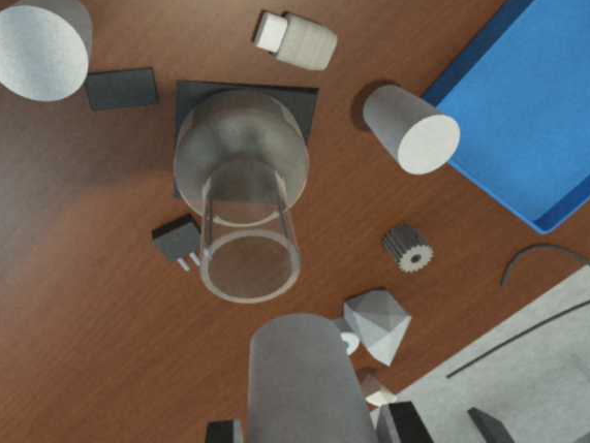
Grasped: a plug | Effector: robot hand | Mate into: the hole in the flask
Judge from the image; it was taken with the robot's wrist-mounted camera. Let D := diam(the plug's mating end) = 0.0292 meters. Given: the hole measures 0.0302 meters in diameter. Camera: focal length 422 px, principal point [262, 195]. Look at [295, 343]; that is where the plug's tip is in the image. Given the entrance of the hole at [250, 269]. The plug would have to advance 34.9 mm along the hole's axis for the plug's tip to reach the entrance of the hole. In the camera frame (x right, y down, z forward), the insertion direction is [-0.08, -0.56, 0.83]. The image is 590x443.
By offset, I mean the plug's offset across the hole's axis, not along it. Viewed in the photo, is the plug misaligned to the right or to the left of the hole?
Right
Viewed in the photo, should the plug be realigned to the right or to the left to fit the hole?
Left
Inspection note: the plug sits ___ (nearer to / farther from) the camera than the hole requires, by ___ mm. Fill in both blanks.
Nearer to, 3 mm
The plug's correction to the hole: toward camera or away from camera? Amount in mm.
Away from camera, 3 mm.
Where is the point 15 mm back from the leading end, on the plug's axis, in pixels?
[303, 394]
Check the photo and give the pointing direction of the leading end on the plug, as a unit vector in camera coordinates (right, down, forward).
[-0.07, -0.56, 0.83]
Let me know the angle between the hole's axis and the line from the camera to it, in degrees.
44
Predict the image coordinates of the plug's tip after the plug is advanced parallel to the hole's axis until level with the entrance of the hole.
[280, 258]
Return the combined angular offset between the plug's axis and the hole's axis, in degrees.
1
